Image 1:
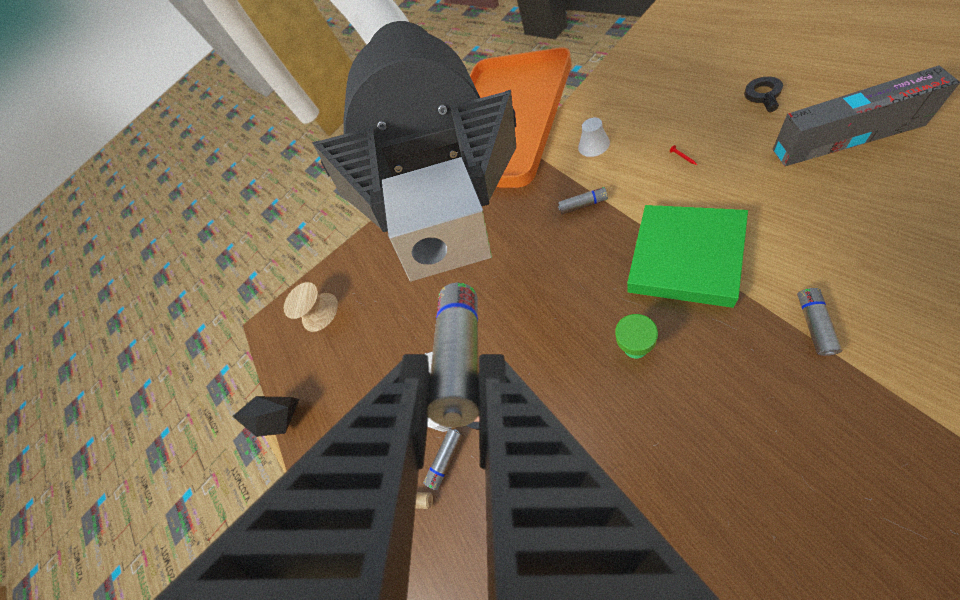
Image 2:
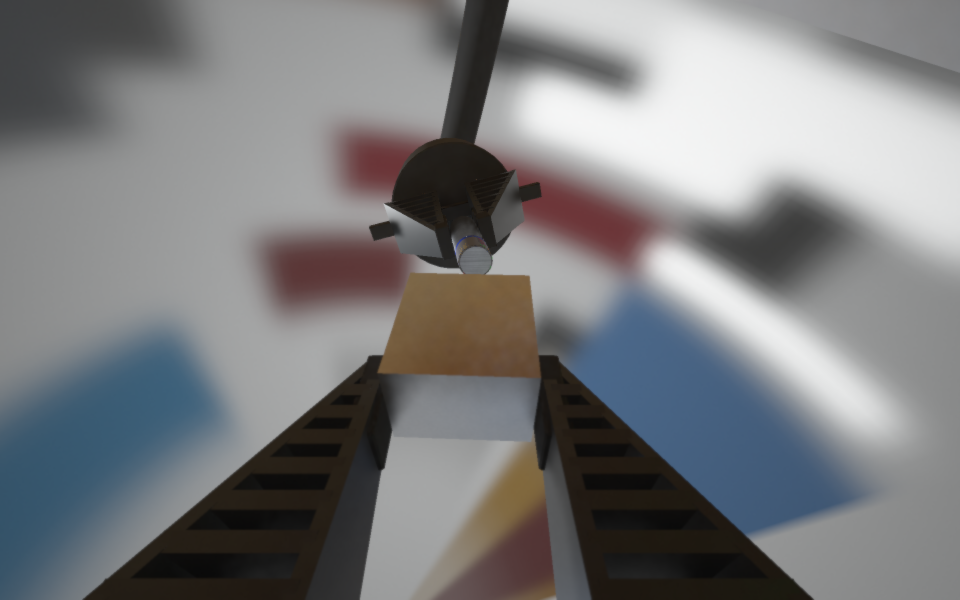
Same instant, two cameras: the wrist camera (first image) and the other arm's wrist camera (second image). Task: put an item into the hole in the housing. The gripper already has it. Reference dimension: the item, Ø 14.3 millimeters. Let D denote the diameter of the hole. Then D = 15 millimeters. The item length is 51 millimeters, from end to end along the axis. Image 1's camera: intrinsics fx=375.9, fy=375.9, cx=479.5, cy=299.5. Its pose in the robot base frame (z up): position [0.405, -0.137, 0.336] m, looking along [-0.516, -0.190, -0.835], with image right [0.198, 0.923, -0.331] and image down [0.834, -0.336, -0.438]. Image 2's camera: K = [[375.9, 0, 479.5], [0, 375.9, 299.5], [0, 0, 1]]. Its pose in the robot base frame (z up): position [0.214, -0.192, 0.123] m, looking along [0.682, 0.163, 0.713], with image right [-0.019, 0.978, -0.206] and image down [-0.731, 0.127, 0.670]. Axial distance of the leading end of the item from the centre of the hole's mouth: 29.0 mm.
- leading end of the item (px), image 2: (475, 261)

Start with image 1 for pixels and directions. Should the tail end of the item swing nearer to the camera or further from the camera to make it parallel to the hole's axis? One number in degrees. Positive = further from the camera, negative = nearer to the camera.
12

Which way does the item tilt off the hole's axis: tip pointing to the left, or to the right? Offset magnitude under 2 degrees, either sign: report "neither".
right

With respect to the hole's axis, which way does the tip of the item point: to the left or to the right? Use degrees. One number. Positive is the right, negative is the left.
11
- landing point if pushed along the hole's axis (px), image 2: (471, 307)
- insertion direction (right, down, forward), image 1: [-0.23, -0.74, 0.64]
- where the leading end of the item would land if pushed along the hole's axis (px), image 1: (444, 247)
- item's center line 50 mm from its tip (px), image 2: (463, 229)
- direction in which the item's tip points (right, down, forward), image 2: [0.14, 0.43, -0.89]
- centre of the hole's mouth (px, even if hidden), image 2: (452, 306)
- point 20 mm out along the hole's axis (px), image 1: (437, 285)
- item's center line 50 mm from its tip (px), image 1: (452, 413)
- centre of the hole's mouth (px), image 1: (429, 251)

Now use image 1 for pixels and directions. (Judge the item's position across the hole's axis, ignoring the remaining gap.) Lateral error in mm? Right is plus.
6.6 mm
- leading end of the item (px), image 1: (458, 297)
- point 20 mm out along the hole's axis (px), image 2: (457, 274)

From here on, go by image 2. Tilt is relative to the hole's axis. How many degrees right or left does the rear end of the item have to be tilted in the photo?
9° right.
